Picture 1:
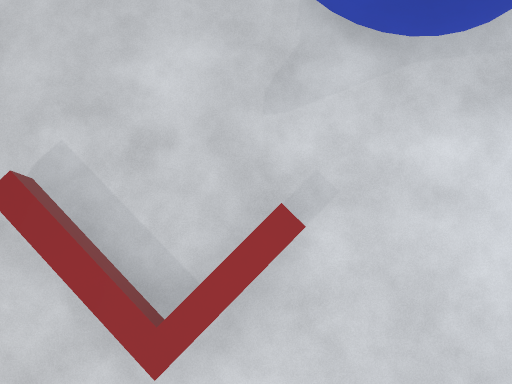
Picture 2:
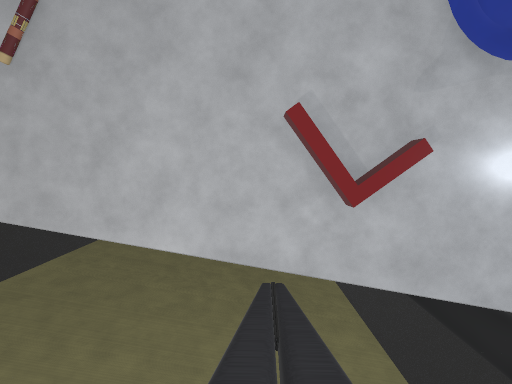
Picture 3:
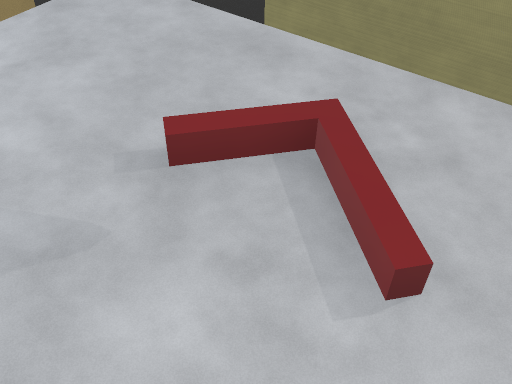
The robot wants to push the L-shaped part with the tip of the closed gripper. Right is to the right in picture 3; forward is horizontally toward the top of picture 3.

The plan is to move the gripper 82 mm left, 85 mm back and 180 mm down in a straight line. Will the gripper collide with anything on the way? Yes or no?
Yes
